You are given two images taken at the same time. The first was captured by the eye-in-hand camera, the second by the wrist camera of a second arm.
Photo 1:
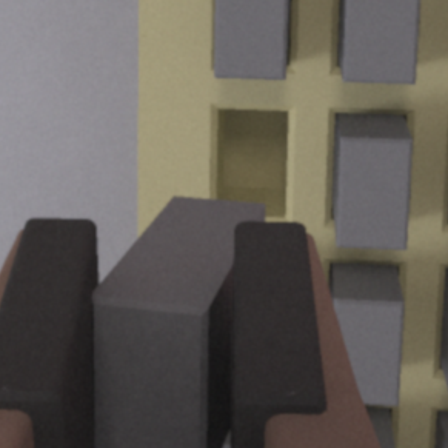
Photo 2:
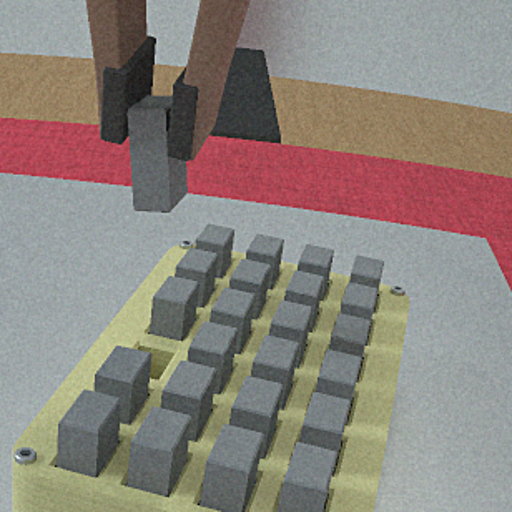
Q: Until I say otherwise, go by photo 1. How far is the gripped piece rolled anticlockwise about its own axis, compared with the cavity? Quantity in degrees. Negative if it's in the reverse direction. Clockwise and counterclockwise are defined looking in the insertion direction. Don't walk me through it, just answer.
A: 0
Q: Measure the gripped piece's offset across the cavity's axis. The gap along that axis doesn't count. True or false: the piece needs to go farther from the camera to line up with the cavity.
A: True
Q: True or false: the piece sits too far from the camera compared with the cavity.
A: False
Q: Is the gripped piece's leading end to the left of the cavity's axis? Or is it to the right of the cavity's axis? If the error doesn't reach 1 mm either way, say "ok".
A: left
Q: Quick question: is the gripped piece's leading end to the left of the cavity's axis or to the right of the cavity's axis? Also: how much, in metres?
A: left, 0.0017 m
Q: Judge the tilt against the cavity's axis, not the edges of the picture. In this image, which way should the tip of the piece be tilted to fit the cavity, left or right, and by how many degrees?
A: Left, 8 degrees
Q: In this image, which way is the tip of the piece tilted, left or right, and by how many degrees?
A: Right, 8 degrees
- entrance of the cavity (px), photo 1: x=251, y=165
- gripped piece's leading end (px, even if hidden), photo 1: x=219, y=270
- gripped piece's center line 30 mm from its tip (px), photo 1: x=147, y=394
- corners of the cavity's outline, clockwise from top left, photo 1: x=217, y=109, x=288, y=112, x=285, y=220, x=215, y=217
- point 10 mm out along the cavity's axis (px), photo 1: x=248, y=183
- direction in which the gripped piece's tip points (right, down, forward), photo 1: [0.21, -0.18, 0.96]
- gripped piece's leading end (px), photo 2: x=161, y=202
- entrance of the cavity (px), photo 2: x=149, y=359
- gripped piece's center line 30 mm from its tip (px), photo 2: x=155, y=103
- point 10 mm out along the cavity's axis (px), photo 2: x=151, y=331
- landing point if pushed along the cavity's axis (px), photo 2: x=147, y=355
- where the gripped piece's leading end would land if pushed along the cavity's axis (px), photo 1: x=244, y=150
